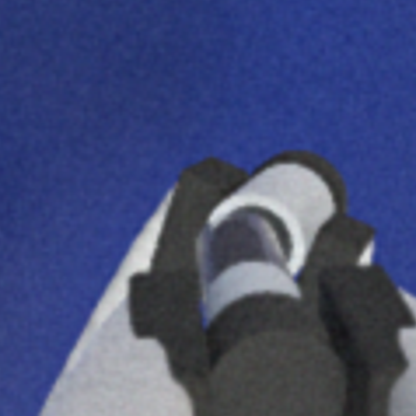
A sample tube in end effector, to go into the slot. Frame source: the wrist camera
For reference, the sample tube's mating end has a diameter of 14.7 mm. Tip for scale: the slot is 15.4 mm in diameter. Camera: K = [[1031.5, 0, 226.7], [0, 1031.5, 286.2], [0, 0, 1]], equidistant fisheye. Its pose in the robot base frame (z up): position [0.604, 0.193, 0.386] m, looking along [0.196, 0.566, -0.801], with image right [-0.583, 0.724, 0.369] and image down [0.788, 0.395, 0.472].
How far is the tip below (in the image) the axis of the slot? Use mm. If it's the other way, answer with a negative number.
-2.7
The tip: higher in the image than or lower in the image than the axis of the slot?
higher
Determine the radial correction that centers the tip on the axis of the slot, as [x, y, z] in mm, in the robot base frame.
[2.3, 1.3, 0.3]
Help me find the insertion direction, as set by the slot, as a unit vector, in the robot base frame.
[-0.25, 0.60, -0.76]
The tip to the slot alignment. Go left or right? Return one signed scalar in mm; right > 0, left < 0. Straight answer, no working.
-0.4
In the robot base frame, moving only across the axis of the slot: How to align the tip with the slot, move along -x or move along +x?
+x
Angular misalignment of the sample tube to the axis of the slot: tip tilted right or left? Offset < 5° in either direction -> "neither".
left
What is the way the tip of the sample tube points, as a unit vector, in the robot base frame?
[-0.04, 0.34, -0.94]
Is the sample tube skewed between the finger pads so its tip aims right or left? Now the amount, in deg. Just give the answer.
0°
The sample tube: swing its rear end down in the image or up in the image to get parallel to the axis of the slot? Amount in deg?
1° up
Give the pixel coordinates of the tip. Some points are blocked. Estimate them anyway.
[236, 249]
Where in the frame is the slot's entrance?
[253, 243]
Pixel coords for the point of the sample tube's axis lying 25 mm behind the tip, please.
[250, 297]
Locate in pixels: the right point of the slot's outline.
[292, 247]
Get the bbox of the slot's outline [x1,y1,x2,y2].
[215, 204, 292, 282]
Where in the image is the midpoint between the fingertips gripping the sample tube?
[257, 331]
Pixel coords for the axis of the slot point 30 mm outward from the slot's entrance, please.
[203, 294]
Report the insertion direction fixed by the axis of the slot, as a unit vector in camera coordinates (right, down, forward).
[0.30, -0.31, 0.90]
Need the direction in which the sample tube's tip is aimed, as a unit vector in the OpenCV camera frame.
[-0.08, -0.34, 0.94]
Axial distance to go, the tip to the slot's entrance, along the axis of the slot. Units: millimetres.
12.4 mm
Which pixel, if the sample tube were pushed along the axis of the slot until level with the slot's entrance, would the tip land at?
[255, 230]
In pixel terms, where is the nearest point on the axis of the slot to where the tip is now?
[234, 262]
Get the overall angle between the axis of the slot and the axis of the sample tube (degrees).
22
